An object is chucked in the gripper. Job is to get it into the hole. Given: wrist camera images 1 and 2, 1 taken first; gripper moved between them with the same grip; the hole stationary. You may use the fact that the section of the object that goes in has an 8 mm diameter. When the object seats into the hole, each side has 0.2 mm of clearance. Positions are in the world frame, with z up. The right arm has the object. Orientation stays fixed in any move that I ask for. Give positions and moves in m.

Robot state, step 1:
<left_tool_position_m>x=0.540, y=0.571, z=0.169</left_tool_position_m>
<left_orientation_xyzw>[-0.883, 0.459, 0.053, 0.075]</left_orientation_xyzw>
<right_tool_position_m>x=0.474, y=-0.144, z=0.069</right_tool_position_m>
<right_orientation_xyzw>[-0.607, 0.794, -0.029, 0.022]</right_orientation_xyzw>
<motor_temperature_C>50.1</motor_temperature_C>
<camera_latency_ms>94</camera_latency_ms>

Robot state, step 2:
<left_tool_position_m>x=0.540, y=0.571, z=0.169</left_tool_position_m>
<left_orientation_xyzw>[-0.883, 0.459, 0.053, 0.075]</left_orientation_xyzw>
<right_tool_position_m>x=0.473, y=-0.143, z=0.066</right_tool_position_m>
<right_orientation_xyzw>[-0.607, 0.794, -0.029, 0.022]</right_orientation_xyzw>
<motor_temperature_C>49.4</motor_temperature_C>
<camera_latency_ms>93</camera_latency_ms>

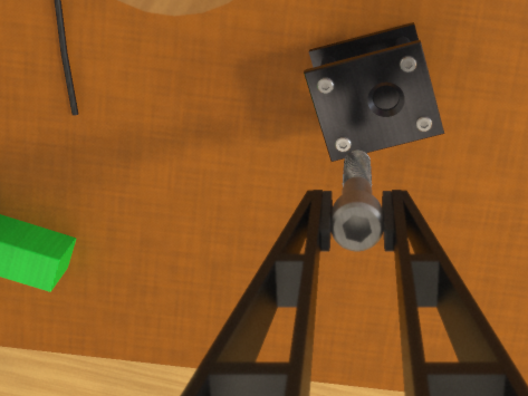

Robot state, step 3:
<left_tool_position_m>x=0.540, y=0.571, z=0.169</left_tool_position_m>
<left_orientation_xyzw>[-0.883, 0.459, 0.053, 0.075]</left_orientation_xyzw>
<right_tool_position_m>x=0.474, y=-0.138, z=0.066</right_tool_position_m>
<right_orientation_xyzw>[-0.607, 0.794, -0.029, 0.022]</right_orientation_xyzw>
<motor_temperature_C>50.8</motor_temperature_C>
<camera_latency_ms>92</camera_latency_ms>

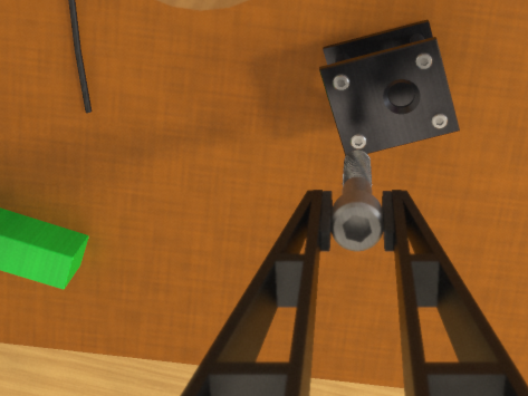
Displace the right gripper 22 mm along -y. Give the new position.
x=0.474, y=-0.160, z=0.066
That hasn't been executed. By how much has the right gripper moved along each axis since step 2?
x=0.001, y=0.005, z=0.000
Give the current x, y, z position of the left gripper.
x=0.540, y=0.571, z=0.169
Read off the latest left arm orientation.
[-0.883, 0.459, 0.053, 0.075]
